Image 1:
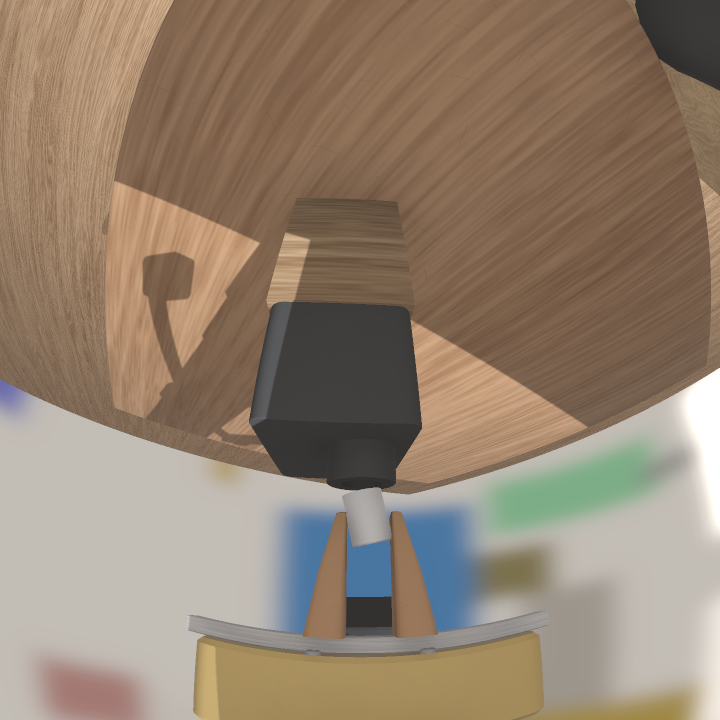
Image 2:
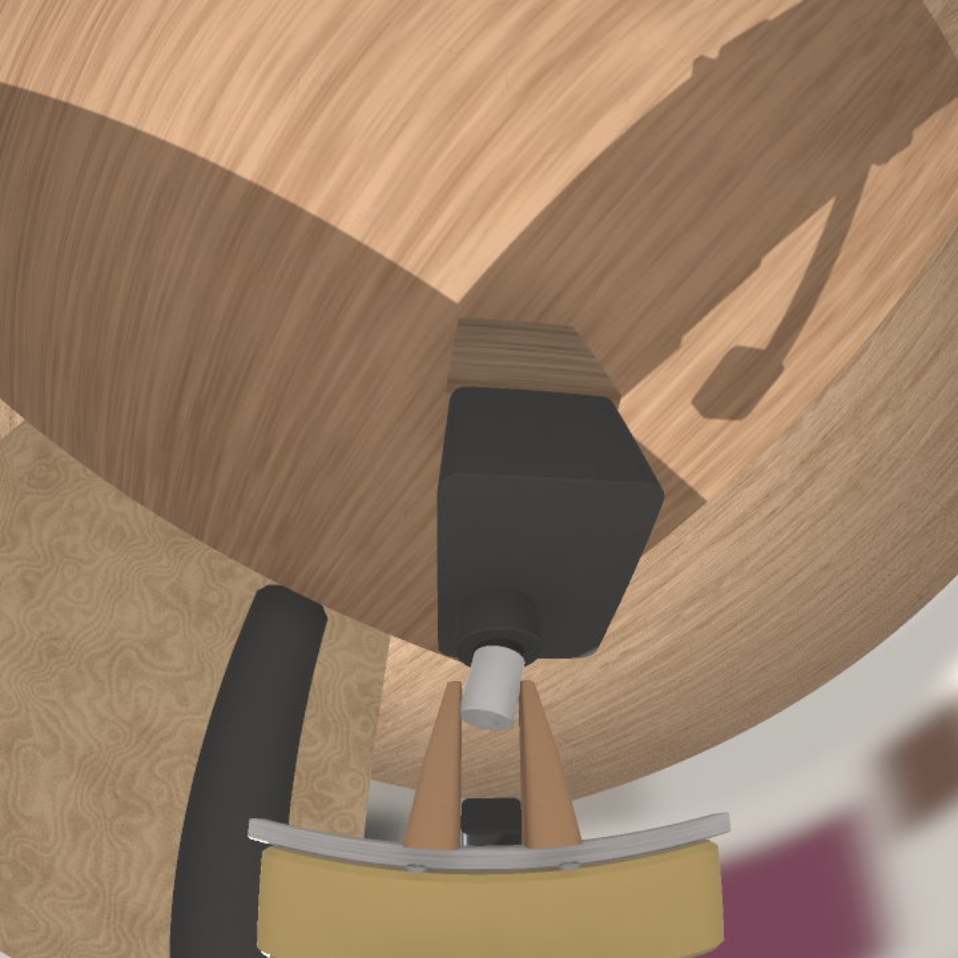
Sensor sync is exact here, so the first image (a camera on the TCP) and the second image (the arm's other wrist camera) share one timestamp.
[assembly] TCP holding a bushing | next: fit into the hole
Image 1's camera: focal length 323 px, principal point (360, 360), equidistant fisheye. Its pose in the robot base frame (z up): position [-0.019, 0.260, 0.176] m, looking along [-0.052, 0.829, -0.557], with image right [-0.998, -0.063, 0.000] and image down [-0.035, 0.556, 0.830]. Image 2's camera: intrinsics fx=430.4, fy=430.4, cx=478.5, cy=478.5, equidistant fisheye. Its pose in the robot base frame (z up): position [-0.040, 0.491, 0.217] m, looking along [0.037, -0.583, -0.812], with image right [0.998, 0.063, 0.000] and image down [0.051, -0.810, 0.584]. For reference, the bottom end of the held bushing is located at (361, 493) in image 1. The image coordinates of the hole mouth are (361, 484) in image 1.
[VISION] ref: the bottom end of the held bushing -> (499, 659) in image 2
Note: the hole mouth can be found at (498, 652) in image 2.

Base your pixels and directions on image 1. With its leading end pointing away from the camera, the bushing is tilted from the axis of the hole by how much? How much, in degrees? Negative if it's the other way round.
0
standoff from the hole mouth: 3 mm
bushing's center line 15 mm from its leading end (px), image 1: (370, 531)
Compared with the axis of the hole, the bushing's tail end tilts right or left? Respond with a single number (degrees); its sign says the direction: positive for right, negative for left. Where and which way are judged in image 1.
12
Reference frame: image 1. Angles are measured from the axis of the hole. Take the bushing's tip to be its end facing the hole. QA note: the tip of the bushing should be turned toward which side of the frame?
Right
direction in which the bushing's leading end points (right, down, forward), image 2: [0.21, -0.57, 0.80]
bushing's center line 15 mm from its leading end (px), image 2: (489, 705)
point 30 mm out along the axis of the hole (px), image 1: (361, 564)
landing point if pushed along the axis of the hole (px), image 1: (361, 485)
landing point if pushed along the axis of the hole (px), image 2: (498, 650)
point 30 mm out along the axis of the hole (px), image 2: (501, 748)
